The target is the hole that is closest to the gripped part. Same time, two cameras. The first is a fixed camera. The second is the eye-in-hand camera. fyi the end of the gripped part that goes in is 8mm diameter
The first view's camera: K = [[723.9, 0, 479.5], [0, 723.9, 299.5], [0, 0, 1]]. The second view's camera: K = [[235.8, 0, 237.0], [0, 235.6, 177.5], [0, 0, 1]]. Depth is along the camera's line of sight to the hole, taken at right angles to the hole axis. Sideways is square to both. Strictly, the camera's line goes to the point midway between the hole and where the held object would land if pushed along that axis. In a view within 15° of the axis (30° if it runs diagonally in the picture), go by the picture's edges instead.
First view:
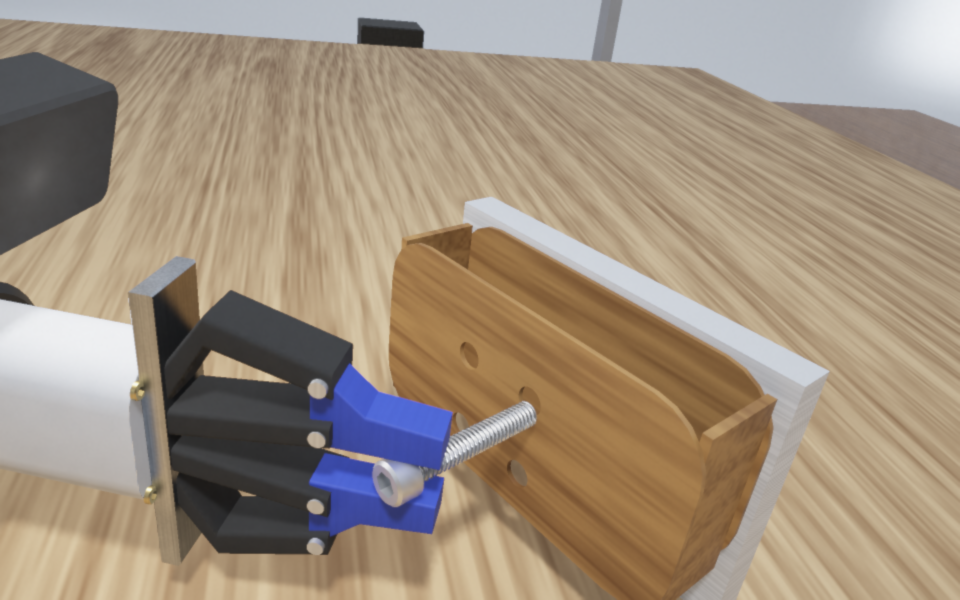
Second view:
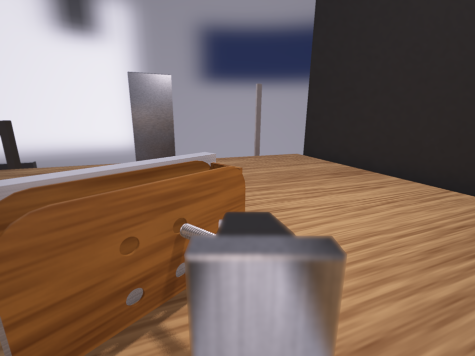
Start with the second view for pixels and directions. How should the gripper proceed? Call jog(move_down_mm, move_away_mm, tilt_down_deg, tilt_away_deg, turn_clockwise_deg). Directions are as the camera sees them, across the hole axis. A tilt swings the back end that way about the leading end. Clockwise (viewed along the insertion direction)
jog(-0.8, -2.9, 2, -1, 0)
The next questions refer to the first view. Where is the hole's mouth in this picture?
(529, 401)
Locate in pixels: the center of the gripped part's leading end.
(527, 413)
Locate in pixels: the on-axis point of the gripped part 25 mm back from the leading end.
(466, 444)
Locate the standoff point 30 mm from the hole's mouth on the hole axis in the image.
(451, 436)
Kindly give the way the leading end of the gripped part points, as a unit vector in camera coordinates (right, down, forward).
[0.73, -0.25, 0.64]
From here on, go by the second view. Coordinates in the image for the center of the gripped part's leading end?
(184, 229)
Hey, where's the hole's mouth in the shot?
(180, 225)
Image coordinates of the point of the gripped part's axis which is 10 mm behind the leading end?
(197, 235)
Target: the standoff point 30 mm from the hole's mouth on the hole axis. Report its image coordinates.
(218, 244)
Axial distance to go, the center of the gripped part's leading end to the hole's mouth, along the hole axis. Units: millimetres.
1.8 mm
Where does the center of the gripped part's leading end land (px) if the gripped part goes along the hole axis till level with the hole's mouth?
(182, 228)
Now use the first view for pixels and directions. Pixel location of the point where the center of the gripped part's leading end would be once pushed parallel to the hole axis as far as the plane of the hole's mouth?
(532, 411)
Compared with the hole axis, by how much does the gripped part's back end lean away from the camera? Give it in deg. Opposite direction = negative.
-2
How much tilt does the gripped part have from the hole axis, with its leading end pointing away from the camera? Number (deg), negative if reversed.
2
